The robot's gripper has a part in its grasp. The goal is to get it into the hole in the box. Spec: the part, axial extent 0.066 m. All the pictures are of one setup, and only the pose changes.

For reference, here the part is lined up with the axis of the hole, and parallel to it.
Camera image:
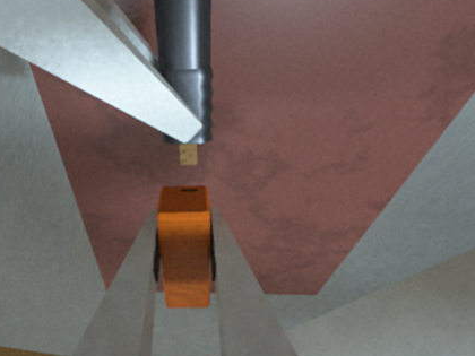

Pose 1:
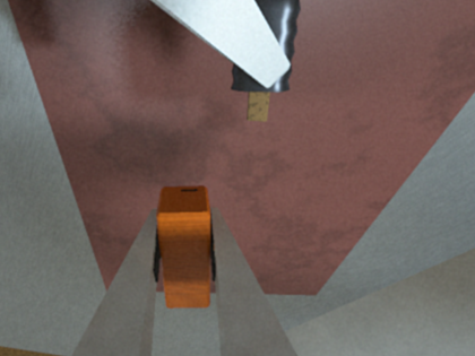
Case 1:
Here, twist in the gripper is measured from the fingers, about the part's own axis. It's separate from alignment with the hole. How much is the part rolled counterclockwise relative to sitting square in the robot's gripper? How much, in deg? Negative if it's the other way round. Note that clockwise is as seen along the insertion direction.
-14
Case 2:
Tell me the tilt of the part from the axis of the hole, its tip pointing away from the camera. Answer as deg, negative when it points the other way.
+1
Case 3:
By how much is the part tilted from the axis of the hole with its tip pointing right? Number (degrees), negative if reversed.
0
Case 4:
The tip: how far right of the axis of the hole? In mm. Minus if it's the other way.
+24
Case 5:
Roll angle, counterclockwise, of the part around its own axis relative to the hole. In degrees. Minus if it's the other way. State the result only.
-14
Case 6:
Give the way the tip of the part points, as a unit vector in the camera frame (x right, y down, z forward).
[0.04, 0.89, 0.46]

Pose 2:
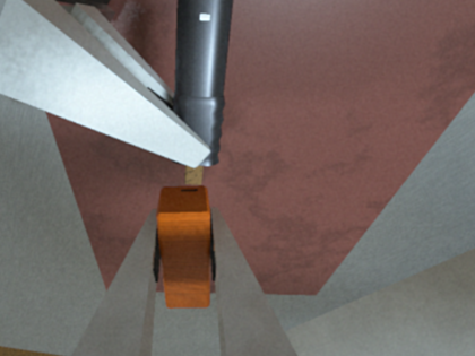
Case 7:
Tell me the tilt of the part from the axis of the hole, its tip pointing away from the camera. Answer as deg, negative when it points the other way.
-2
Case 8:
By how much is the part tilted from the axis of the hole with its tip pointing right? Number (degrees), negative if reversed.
-5
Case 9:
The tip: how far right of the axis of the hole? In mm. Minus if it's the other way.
+2
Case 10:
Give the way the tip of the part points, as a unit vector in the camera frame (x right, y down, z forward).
[-0.05, 0.91, 0.41]

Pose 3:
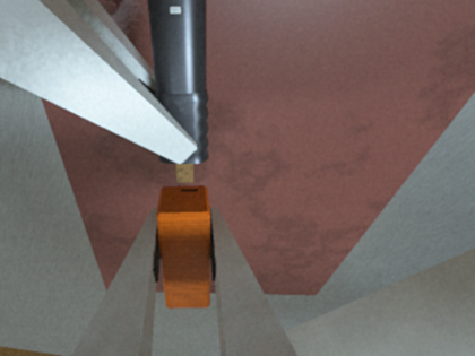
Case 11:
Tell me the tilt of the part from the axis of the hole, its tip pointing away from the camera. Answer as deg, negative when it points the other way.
0
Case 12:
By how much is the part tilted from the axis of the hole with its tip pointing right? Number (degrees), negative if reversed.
0
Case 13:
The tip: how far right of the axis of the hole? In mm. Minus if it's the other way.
-2
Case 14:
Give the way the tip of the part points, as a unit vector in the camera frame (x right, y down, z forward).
[0.04, 0.90, 0.44]

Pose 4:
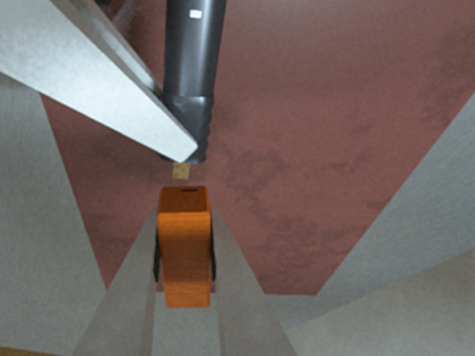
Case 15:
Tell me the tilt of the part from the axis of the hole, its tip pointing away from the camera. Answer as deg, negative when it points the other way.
+6
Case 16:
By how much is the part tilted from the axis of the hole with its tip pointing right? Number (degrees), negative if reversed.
-7
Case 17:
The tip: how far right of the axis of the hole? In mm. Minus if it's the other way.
-3
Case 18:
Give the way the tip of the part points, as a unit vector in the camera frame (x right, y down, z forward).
[-0.09, 0.85, 0.52]

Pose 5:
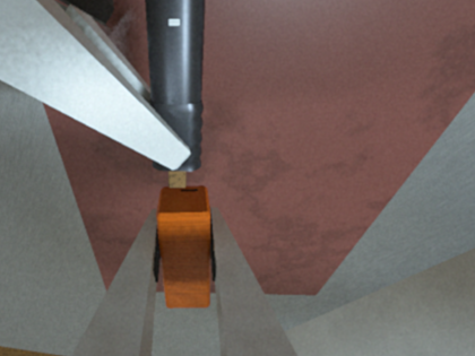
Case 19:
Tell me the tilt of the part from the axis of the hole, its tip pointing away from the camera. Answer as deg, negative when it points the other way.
+3
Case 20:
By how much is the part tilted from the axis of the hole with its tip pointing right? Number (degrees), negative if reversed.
-2
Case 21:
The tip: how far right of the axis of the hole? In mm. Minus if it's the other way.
-5
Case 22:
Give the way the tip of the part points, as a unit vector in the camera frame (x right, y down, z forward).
[-0.01, 0.87, 0.49]

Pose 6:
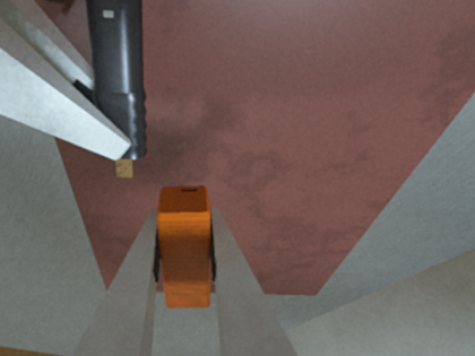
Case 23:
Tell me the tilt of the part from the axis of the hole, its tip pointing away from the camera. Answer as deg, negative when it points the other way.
+1
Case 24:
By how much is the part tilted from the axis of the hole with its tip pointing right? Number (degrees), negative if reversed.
-5
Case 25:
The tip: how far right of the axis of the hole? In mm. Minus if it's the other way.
-25
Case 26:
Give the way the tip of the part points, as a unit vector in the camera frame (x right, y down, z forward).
[-0.05, 0.89, 0.44]
